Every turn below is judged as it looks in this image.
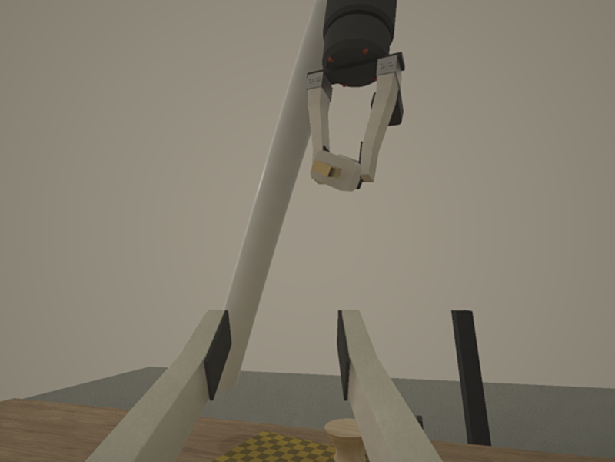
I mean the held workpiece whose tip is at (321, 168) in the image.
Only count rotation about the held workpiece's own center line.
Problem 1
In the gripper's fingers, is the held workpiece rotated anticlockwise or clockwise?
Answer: Clockwise

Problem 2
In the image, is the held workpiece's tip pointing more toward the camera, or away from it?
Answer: Toward

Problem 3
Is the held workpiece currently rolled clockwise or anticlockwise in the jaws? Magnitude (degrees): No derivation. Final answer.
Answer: Clockwise, 23°
